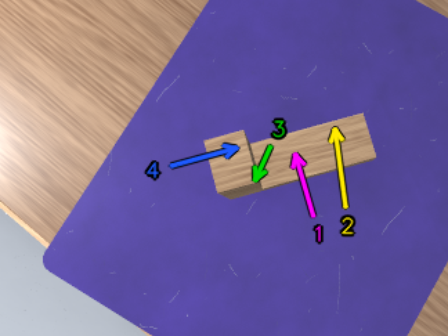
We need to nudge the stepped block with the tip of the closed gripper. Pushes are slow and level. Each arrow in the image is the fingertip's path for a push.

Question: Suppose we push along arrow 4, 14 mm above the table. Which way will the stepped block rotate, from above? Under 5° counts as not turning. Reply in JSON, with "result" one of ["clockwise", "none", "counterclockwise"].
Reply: {"result": "clockwise"}

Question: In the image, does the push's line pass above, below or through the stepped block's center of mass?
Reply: Above it

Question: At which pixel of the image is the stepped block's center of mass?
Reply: (271, 160)

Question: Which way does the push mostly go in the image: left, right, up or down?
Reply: right
